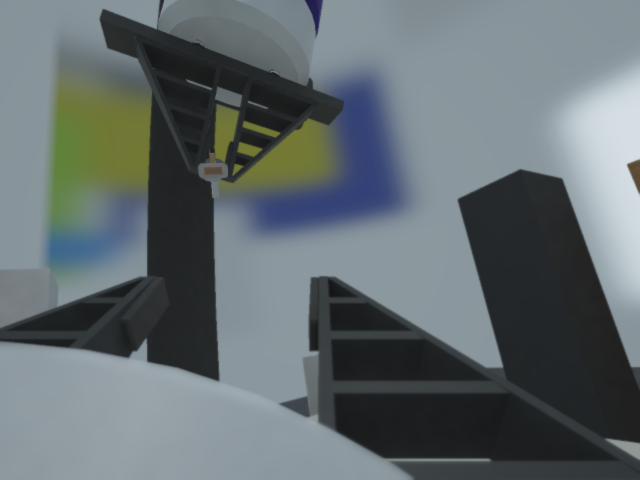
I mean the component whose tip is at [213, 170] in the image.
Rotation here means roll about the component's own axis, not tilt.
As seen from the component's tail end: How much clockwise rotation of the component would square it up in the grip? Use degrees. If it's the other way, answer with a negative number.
-17
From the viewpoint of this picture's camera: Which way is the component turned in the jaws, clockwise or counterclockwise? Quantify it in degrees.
counterclockwise, 17°
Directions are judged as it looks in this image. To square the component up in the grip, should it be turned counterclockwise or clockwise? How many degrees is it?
clockwise, 17°
